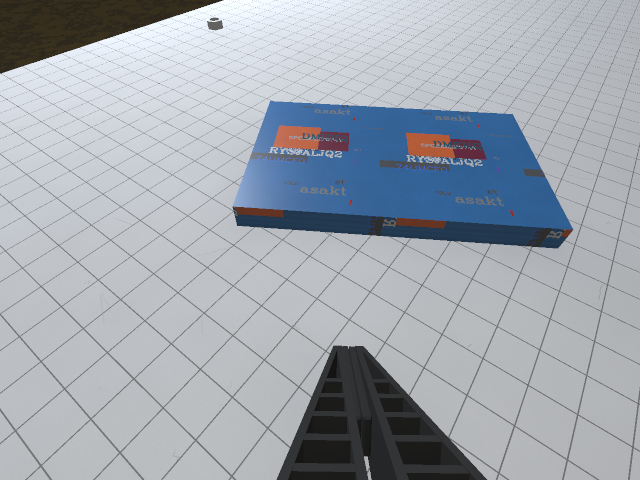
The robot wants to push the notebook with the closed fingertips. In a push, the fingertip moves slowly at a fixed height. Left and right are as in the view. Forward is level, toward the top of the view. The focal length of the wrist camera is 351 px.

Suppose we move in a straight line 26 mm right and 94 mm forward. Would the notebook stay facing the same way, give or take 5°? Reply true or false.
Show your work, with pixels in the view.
The push goes from (348, 359) to (390, 176).
In the view, it goes mostly up.
The center of mass is at (391, 163).
The push's line passes through the center of mass.
Pushing up, through the center of mass, slides it with almost no turn.
Answer: true

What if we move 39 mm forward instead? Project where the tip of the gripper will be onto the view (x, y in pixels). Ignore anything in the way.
(342, 264)
